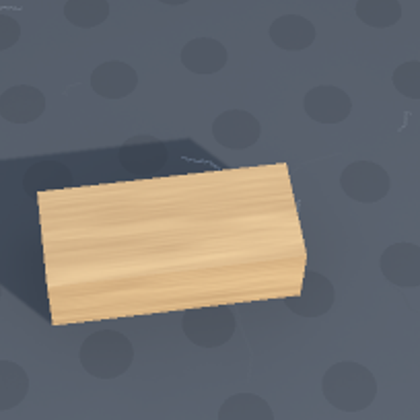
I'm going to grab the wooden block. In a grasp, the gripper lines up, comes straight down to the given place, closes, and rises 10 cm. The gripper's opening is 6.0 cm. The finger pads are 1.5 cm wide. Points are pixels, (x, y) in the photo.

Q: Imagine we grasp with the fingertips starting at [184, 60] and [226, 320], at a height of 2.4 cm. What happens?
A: The fingers miss it, and close on air.
